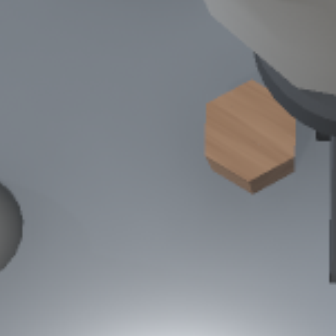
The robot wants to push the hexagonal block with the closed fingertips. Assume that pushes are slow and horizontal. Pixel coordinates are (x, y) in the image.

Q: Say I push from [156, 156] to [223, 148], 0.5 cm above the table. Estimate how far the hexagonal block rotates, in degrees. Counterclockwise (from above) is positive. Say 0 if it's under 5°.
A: 0
